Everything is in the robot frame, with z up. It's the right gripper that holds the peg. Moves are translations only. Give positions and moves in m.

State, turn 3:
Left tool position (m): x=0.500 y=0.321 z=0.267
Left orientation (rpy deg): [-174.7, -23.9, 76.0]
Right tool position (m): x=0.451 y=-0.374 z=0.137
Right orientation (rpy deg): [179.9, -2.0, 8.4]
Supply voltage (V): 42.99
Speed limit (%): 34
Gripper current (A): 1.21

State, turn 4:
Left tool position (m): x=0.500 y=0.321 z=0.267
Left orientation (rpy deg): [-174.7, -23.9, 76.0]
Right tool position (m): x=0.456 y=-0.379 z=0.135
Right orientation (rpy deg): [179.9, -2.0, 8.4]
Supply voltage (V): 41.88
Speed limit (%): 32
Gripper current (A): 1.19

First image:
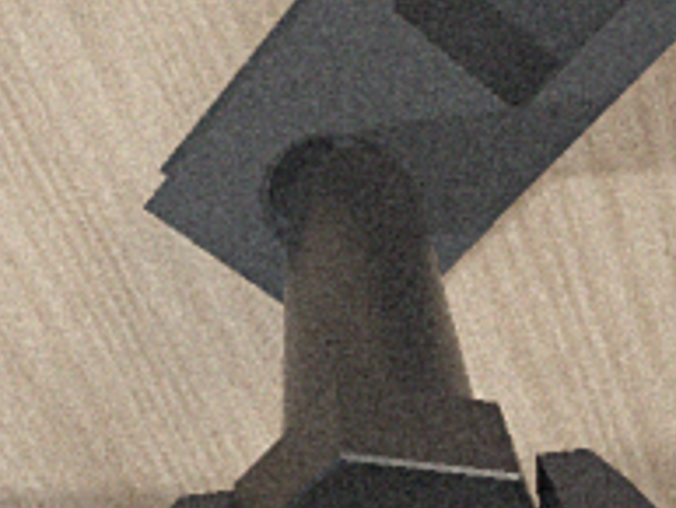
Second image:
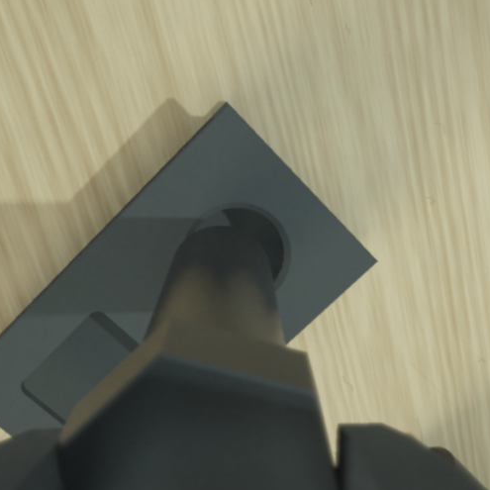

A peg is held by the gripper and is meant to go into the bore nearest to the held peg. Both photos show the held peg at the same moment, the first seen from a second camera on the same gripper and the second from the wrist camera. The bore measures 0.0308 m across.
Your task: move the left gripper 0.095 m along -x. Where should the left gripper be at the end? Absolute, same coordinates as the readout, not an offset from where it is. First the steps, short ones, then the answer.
Now at x=0.500 y=0.321 z=0.267
Move by x=-0.095 y=0.000 z=0.000
x: 0.500 - 0.095 = 0.405
y: 0.321 + 0.000 = 0.321
z: 0.267 + 0.000 = 0.267
Answer: x=0.405 y=0.321 z=0.267

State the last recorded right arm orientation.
[179.9, -2.0, 8.4]
